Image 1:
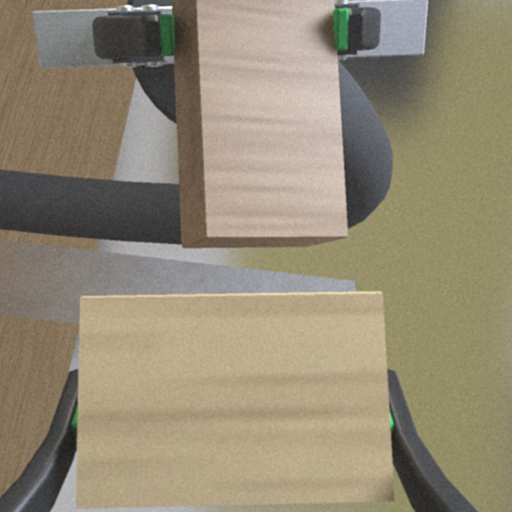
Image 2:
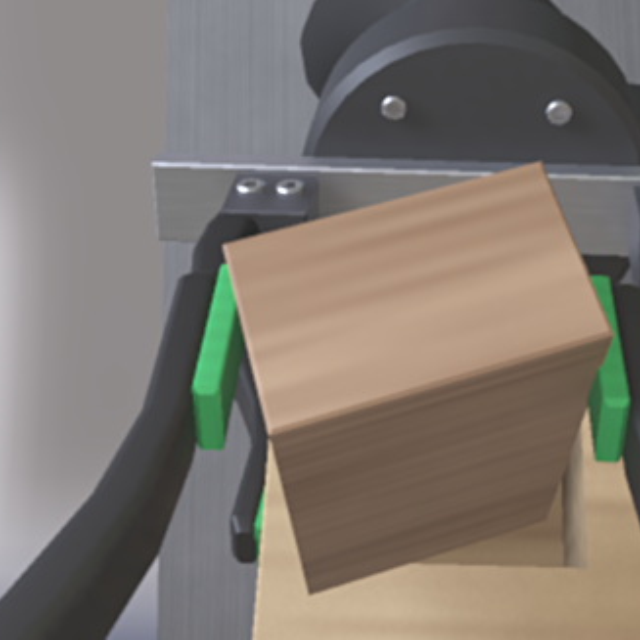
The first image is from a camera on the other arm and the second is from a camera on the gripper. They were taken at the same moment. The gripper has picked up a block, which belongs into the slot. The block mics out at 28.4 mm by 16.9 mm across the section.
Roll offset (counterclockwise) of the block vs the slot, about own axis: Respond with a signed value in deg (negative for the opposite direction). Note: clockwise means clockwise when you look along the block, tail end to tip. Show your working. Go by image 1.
Across its tip, its midline runs from (193, 244) to (326, 242)
Matched to the slot, that would run from (190, 246) to (334, 240)
So it's rolled about 19° counterclockwise
Answer: +19
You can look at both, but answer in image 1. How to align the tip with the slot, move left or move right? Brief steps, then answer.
Tip at (262, 243), slot at (231, 301)
Gap along the axis ≈ 11.8 mm
Pushed straight in, it lands at (264, 302)
Its miss has a component of 33.0 px right
Scale that way ≈ 5.21 px/mm
Offset = 33.0 / 5.21 = 6.3 mm
Answer: Left
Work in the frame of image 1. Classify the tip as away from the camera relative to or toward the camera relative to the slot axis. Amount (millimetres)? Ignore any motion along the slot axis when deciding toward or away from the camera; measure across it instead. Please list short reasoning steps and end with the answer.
Tip at (262, 243), slot at (231, 301)
Gap along the axis ≈ 11.8 mm
Pushed straight in, it lands at (264, 302)
Its miss has a component of 1.6 px away from the camera
Scale that way ≈ 0.5 px/mm
Offset = 1.6 / 0.5 = 3.2 mm
Answer: Away, 3.2 mm
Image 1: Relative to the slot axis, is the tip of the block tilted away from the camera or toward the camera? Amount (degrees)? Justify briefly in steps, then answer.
Tip at (262, 243)
30 mm back along its center line: (255, 94)
If it were straight, that would be at (259, 99)
The difference has a component of 6.0 px toward the camera
At about 2.13 px/mm, that's 6.0 / 2.13 = 2.8 mm
Its tail end leans asin(2.8 / 30) = 5° that way, so its tip points away from the camera
Answer: Away, 5°
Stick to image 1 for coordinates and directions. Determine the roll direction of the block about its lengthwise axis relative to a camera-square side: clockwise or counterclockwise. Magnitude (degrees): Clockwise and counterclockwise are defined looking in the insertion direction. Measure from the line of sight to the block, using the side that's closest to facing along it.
Counterclockwise, 23°
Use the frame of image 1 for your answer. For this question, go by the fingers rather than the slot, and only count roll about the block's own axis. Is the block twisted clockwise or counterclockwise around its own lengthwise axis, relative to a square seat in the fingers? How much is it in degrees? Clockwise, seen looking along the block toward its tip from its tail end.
Counterclockwise, 19°
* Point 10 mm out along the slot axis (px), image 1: (230, 250)
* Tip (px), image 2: (408, 486)
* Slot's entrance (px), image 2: (462, 484)
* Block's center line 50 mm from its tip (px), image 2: (413, 314)
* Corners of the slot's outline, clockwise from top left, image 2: (345, 405), (581, 410), (586, 568), (336, 562)
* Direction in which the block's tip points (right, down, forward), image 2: [-0.02, 0.56, 0.82]
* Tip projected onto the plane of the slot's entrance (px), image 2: (410, 505)
